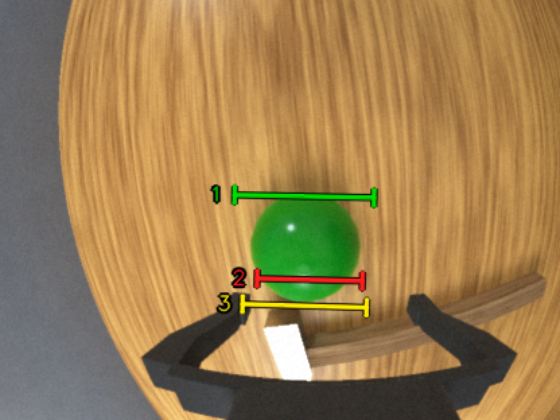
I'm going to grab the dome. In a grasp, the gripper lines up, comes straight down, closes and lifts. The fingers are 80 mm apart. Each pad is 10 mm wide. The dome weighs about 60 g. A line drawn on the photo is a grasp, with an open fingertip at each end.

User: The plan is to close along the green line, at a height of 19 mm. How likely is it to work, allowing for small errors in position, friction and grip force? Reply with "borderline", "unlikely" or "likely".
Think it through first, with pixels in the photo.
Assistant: Open fingertips: (234, 194) and (374, 197)
Way in: clear.
Between the pads: nothing. They close 1 mm to the side of it.
Answer: unlikely
